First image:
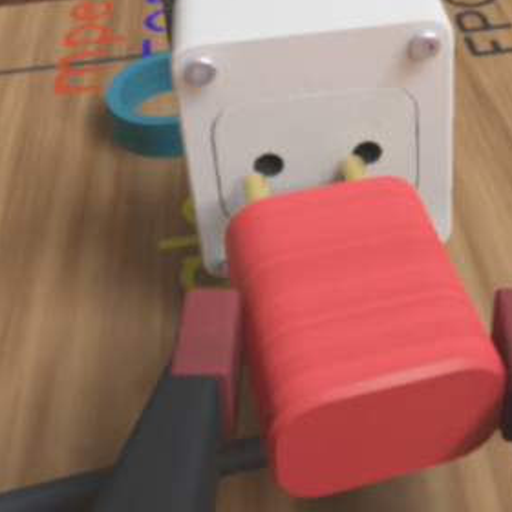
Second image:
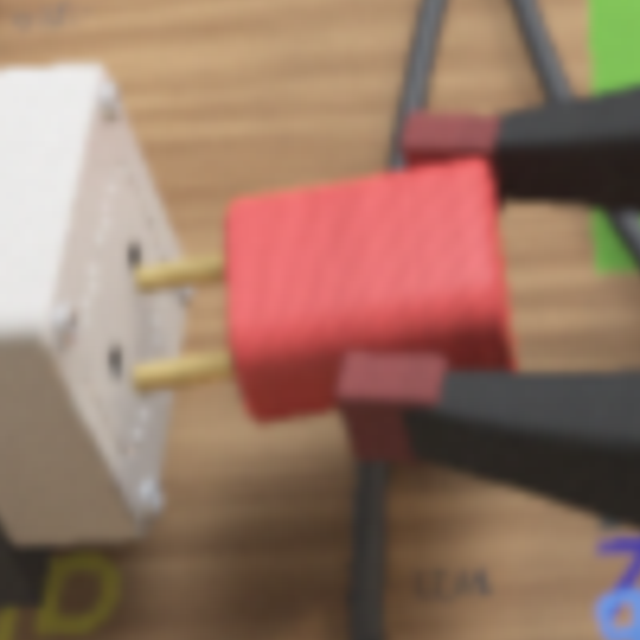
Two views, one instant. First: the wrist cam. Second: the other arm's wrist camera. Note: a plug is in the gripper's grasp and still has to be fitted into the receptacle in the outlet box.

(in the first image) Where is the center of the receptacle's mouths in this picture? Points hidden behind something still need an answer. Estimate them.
(318, 159)

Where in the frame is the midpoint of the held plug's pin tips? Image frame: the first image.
(302, 171)

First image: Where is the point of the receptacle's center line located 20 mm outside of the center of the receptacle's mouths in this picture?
(330, 234)

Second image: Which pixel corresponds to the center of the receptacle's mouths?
(125, 309)

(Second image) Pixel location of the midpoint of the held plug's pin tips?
(135, 330)

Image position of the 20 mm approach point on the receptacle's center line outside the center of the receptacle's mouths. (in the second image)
(256, 301)

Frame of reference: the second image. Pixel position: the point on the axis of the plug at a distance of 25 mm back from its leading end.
(299, 302)

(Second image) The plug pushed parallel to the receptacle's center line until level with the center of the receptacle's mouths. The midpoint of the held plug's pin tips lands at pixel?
(124, 331)

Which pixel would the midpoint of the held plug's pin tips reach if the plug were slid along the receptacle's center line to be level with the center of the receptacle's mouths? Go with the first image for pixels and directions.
(302, 166)

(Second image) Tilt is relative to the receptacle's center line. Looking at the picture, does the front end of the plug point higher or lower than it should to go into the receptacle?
lower

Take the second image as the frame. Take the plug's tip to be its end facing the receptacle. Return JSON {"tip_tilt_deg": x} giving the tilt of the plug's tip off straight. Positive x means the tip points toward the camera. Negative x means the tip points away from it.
{"tip_tilt_deg": 4}

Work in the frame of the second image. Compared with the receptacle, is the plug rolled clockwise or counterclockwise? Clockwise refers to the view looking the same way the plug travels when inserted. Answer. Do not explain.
Clockwise

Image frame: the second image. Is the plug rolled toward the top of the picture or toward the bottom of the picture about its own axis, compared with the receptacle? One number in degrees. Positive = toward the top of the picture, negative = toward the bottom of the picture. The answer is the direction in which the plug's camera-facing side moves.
3
